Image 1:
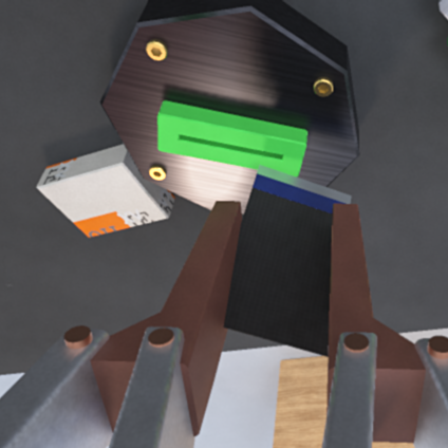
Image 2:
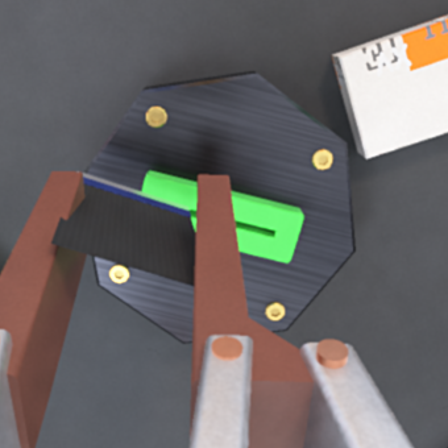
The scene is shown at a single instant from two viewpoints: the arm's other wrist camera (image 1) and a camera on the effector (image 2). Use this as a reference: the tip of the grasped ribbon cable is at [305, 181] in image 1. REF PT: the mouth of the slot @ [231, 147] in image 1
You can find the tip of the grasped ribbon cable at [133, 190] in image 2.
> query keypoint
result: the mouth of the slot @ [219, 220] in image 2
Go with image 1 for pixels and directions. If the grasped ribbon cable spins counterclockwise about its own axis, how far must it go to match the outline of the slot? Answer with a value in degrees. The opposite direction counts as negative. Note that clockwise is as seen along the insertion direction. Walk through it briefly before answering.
Across its leading end, its midline runs from [261, 165] to [349, 195]
Matched to the slot, that would run from [260, 169] to [350, 192]
So it's rolled about 5° clockwise
Final answer: 5
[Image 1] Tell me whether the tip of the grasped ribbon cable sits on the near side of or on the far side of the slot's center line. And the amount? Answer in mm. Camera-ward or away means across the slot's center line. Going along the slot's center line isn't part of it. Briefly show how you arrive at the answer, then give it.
Image 1: leading end at [305, 181], slot at [231, 147]
Image 2: leading end at [133, 190], slot at [219, 220]
Let g be the gap along the axis, d the offset away from image 1's camera, and s the offset to the right in image 1
s ≈ 23.5 mm
In image 1 it looks 4.4 mm out along the axis: 0.66 g + 0.75 d - 0.08 s = 4.4
In image 2 it looks -9.5 mm out along the axis: 0.26 g - 0.92 d - 0.28 s = -9.5
Solving: g = 4.5 mm, d = 4.4 mm
Final answer: 4.4 mm to the far side
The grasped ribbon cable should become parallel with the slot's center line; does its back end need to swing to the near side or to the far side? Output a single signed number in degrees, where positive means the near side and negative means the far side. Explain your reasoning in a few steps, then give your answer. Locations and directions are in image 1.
If it were straight, the grasped ribbon cable would be seen about 43° from end-on
It's seen about 43° from end-on
Its back end leans 43 - 43 = 0°
Final answer: 0
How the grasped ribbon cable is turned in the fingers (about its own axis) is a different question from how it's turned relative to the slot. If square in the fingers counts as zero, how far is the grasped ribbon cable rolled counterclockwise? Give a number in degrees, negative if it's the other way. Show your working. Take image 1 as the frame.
Across its leading end, its midline runs from [261, 165] to [349, 195]
Square in the fingers, that would run from [260, 176] to [352, 185]
So it's rolled about 18° clockwise
Final answer: -18
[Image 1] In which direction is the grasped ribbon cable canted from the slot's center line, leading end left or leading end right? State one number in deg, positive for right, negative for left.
6
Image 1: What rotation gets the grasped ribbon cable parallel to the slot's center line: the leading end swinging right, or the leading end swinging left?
left
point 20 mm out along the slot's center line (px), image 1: [221, 195]
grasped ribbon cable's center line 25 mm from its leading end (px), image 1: [292, 241]
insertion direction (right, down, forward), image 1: [0.03, -0.77, 0.63]
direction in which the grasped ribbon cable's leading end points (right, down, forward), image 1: [0.13, -0.76, 0.64]
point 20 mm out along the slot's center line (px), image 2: [220, 242]
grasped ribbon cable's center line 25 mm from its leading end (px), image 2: [133, 217]
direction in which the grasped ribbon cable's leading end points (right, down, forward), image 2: [-0.08, -0.30, 0.95]
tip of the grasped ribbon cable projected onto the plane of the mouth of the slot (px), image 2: [134, 186]
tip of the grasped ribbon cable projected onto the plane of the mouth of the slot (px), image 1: [306, 171]
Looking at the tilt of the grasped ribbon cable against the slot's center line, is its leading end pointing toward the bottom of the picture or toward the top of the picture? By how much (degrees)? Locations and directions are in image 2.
1° up
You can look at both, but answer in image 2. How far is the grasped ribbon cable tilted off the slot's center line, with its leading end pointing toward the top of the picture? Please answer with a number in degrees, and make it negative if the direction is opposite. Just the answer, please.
1
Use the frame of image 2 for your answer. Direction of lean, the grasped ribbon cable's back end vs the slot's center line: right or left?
right
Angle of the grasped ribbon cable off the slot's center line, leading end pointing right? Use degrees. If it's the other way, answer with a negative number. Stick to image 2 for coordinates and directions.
-6
